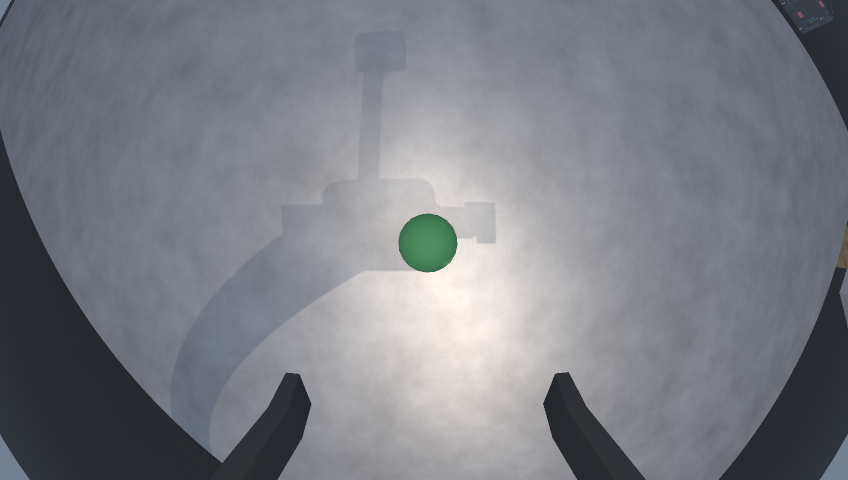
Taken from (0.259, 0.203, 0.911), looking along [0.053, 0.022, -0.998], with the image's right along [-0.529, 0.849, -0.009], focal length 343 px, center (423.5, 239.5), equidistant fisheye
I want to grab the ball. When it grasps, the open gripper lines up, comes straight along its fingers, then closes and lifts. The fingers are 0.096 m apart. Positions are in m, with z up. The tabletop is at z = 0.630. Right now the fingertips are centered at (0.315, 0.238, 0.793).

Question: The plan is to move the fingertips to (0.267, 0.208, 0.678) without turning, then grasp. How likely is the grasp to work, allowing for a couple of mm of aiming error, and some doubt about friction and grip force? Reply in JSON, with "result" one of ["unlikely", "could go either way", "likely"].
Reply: {"result": "unlikely"}

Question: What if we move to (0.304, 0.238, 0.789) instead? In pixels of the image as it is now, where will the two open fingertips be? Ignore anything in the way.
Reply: (319, 368) and (560, 365)

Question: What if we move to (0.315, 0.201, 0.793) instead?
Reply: (231, 337) and (472, 348)
